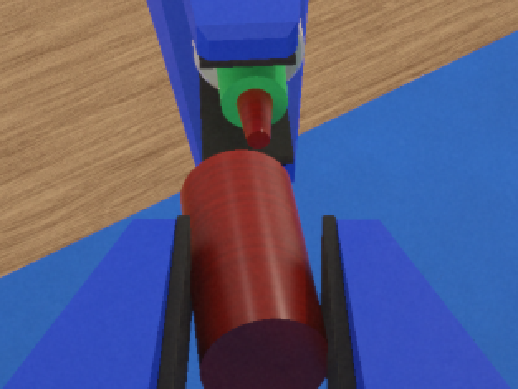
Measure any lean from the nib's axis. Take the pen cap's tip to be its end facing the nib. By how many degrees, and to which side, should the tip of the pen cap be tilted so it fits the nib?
4° to the right
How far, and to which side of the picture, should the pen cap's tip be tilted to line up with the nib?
4° to the right
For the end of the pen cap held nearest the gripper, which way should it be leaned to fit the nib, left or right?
left
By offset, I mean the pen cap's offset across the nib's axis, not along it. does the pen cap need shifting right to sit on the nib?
yes
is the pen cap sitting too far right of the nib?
no
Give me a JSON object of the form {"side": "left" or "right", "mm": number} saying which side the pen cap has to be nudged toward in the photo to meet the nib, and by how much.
{"side": "right", "mm": 4}
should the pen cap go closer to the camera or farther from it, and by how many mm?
closer to the camera, 2 mm
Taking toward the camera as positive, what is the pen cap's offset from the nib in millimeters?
-2 mm
